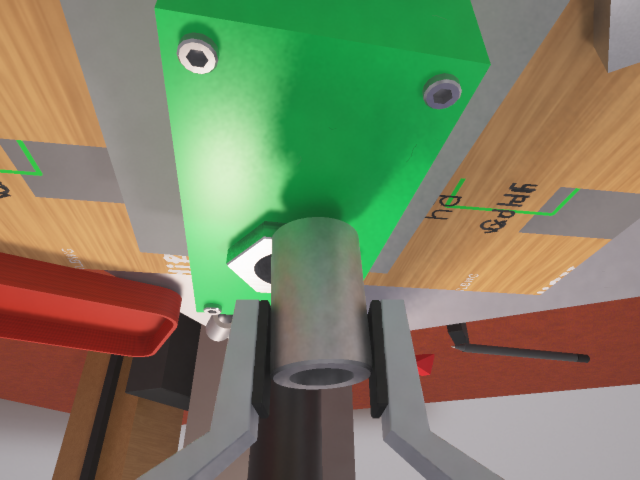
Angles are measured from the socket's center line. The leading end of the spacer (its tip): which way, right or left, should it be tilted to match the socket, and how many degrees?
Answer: Right, 3°
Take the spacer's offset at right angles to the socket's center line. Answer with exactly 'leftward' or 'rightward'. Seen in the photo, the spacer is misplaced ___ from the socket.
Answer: rightward
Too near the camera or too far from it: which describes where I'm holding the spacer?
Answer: Too near the camera.
